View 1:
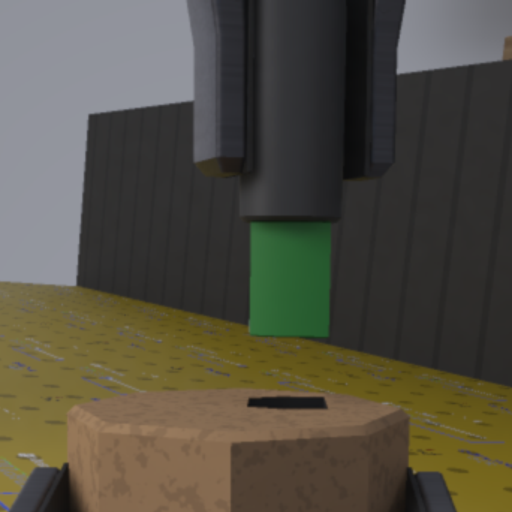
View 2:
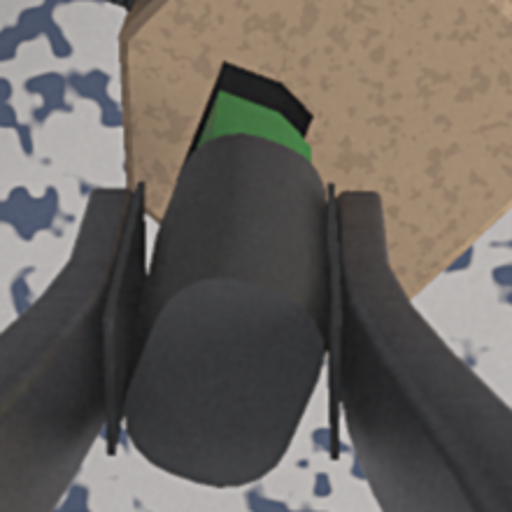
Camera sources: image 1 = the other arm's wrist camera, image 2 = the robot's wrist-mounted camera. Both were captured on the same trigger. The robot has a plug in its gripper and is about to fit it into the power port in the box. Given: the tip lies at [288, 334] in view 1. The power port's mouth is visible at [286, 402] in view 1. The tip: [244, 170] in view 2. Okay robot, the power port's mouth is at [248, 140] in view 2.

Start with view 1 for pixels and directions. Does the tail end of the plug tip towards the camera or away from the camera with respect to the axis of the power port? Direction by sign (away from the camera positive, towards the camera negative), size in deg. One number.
0
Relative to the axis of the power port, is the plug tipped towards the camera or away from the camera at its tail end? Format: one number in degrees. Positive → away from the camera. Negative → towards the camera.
0
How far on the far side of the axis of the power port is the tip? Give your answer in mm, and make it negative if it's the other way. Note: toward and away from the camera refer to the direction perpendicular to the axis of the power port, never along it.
0.0
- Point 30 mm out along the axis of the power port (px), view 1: [289, 199]
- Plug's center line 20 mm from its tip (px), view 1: [290, 197]
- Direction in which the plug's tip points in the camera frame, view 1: [-0.01, 0.99, 0.14]
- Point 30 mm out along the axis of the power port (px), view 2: [239, 240]
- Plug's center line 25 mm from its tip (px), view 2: [235, 259]
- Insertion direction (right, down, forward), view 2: [0.05, -0.34, 0.94]
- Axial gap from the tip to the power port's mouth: 10.2 mm
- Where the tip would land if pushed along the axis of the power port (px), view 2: [247, 139]
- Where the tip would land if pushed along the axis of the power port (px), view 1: [287, 402]
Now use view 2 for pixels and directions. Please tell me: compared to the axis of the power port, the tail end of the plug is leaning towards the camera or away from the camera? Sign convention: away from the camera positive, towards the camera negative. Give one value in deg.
0
